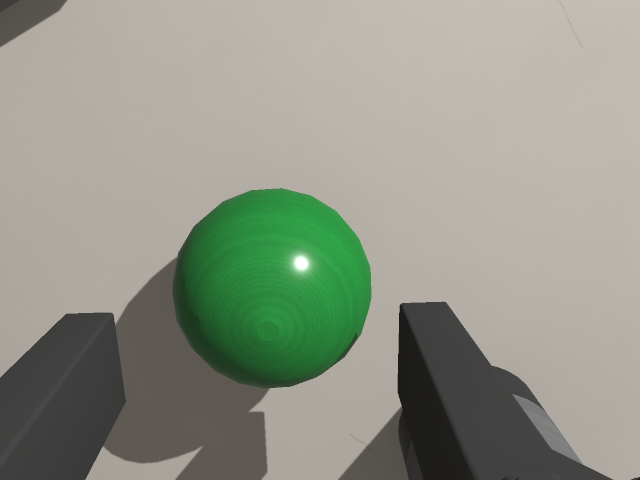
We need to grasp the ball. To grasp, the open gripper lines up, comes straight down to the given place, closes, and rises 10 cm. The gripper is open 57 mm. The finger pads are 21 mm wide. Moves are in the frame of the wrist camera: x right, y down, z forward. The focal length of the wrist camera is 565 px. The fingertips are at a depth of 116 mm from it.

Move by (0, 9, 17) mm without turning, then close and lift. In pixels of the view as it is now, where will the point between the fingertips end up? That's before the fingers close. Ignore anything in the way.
(267, 379)

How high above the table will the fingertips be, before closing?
29 mm

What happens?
It slips out of the fingers as they lift.

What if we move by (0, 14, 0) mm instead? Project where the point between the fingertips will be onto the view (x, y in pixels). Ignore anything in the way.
(260, 423)

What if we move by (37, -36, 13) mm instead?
(427, 185)
